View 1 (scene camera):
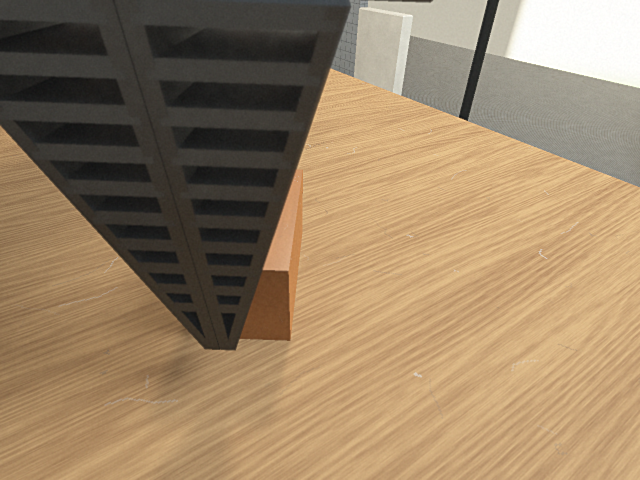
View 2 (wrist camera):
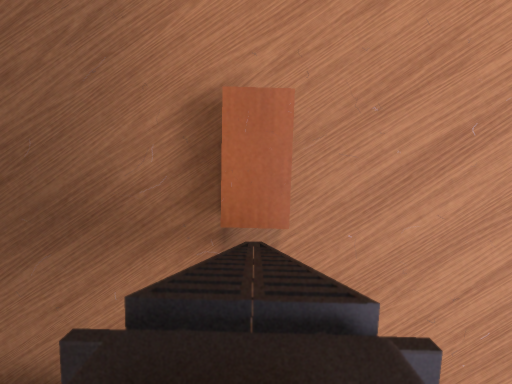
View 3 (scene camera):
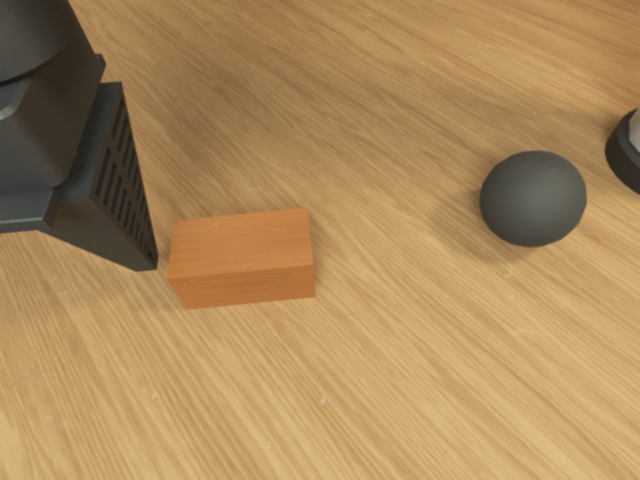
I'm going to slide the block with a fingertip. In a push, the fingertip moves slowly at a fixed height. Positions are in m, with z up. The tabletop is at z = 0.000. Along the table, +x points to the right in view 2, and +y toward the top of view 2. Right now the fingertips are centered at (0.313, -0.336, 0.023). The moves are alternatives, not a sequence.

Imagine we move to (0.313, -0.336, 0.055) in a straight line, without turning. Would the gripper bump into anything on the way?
No.

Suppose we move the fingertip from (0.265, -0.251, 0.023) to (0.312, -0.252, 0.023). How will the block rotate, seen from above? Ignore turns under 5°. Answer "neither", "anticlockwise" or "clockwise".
clockwise

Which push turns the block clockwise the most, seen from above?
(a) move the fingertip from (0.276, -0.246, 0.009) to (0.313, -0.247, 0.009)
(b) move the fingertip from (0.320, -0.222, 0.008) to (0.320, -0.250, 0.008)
(a)

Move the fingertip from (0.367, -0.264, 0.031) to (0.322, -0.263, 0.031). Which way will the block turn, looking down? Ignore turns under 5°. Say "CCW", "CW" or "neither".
CCW

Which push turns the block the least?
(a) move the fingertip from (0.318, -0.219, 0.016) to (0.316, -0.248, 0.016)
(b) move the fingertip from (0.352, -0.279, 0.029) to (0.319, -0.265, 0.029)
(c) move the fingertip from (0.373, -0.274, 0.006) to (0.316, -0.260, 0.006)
(a)

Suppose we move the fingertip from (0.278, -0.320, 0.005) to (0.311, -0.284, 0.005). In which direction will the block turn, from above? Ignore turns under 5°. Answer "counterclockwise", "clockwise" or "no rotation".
counterclockwise

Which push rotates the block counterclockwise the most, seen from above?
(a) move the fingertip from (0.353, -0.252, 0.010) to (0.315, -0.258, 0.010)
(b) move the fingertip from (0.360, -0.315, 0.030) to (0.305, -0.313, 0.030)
(a)

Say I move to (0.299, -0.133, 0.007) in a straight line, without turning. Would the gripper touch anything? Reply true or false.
true
